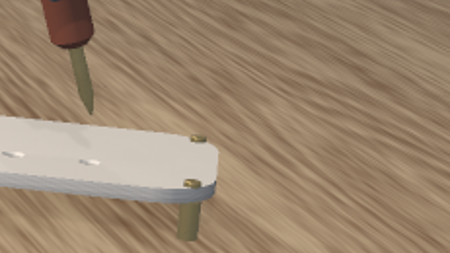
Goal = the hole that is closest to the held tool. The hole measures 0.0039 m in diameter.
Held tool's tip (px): (91, 115)
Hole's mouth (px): (89, 162)
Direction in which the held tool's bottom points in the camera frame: [0.19, 0.92, 0.35]
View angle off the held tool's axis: 72°
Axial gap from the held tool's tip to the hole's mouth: 11 mm
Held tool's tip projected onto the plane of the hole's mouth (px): (87, 161)
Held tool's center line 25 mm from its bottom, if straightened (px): (101, 12)
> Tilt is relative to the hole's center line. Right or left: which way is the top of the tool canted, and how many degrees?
Left, 18 degrees
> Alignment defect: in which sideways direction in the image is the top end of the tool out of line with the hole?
Left
